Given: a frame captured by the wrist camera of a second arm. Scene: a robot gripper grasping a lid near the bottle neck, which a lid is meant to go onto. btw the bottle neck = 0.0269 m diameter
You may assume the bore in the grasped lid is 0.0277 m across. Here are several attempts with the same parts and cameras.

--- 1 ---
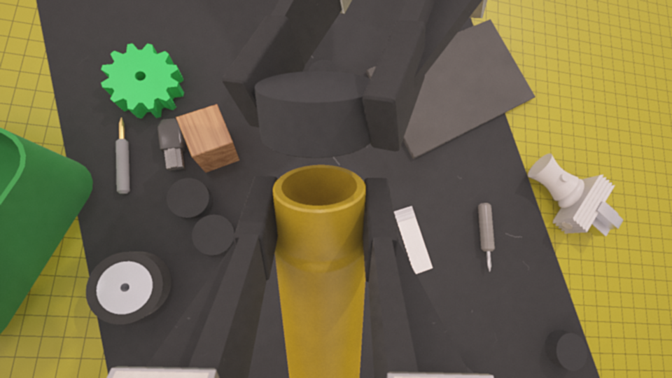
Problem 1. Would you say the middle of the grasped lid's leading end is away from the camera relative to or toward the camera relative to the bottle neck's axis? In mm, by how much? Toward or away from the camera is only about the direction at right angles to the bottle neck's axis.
0.0 mm
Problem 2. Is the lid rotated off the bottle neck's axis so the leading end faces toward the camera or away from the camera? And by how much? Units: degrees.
0°
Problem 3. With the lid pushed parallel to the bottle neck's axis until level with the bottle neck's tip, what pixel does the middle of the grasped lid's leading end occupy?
(319, 184)
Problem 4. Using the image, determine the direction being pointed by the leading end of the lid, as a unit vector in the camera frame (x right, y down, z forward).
[0.00, 0.86, 0.51]

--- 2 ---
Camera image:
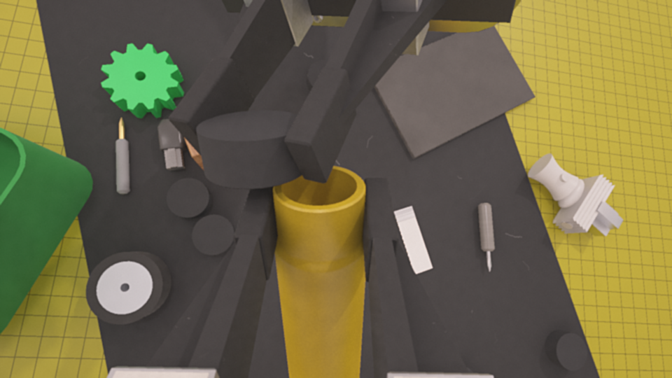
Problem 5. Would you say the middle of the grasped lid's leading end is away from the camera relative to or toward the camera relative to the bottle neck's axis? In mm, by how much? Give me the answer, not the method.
away, 7.0 mm
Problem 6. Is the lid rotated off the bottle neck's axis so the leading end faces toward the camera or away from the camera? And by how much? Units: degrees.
toward, 4°
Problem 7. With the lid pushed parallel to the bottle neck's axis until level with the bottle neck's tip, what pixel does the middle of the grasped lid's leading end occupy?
(259, 177)
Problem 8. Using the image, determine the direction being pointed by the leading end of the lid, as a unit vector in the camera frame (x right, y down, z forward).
[0.00, 0.89, 0.45]

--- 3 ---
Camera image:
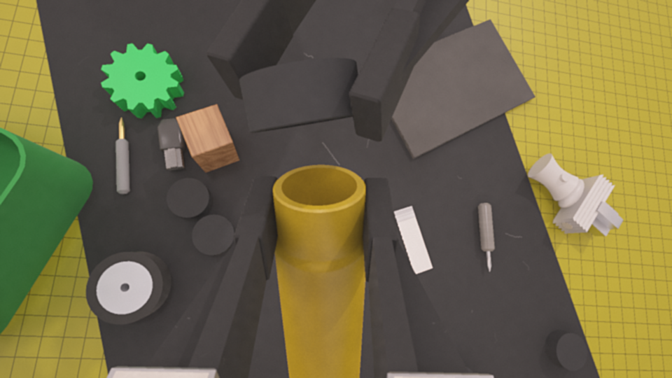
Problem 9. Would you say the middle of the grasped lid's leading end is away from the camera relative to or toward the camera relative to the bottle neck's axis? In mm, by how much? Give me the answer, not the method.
away, 0.7 mm
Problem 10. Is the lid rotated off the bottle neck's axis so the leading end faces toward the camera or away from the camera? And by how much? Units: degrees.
toward, 21°
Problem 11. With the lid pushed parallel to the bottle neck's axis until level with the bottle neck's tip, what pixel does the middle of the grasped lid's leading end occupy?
(310, 183)
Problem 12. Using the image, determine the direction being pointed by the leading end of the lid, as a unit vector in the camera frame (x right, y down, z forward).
[0.16, 0.97, 0.18]

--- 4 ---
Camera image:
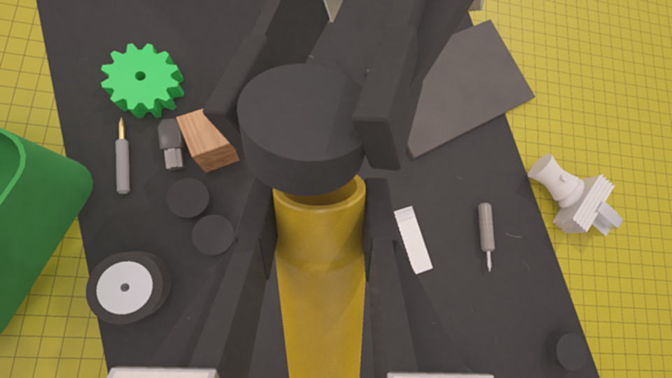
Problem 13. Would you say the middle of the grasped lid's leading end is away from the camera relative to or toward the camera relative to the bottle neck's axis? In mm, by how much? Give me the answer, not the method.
toward, 6.5 mm
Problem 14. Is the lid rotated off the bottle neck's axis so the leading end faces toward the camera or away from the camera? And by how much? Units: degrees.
away, 26°
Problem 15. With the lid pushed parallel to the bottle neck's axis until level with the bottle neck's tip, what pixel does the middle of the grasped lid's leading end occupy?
(307, 197)
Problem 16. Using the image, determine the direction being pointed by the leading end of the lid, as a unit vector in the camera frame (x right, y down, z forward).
[-0.12, 0.55, 0.83]

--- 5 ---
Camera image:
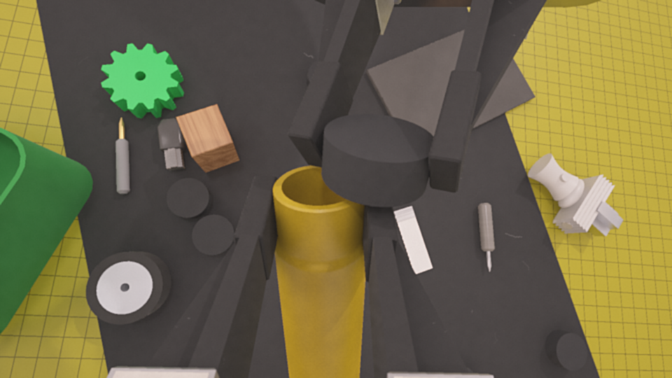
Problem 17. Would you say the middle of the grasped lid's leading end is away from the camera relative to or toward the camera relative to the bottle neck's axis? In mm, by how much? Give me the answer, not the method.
away, 1.2 mm
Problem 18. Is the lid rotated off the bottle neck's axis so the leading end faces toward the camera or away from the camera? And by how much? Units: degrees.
away, 2°
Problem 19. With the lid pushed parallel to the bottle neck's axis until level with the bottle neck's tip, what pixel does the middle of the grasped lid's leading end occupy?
(373, 183)
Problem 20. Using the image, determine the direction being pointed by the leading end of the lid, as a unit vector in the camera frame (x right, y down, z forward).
[-0.08, 0.83, 0.55]
